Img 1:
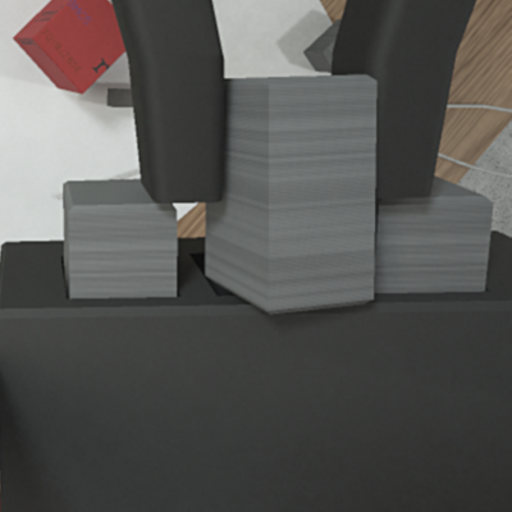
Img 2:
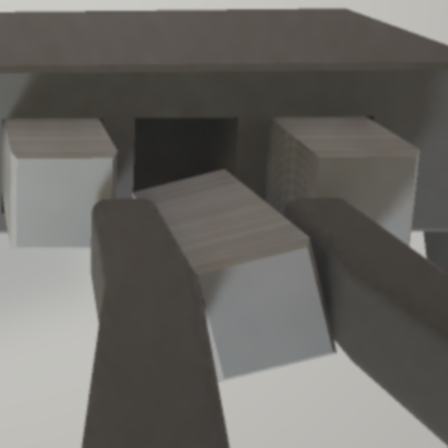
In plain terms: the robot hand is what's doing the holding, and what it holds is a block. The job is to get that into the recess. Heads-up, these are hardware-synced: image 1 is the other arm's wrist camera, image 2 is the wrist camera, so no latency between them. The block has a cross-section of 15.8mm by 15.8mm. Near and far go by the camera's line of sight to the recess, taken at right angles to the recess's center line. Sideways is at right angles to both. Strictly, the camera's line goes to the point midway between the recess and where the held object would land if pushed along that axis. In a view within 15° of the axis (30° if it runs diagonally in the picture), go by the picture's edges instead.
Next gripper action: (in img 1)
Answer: Swing the block's back end 6° toward the camera, pivoting on its tip. Roll it 14° clockwise, as seen from its back end. Move the block 4 mm left and 9 mm away from the camera. Then slide it straight in.

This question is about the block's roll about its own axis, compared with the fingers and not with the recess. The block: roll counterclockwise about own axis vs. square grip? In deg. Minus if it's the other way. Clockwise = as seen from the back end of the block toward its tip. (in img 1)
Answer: 14

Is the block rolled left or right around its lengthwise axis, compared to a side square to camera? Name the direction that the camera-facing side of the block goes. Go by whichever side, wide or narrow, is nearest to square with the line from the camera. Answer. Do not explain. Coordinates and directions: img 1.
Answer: right
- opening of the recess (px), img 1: [255, 271]
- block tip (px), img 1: [284, 292]
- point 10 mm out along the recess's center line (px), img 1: [257, 211]
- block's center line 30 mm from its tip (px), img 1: [284, 83]
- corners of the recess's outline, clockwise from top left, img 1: [188, 253], [288, 251], [334, 294], [217, 296]
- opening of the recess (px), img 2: [184, 165]
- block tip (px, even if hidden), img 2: [187, 224]
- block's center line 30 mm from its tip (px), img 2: [262, 309]
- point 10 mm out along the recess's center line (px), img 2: [204, 191]
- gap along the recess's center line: 1 mm
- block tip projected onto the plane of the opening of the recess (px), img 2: [185, 221]
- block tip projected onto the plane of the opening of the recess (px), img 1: [283, 299]
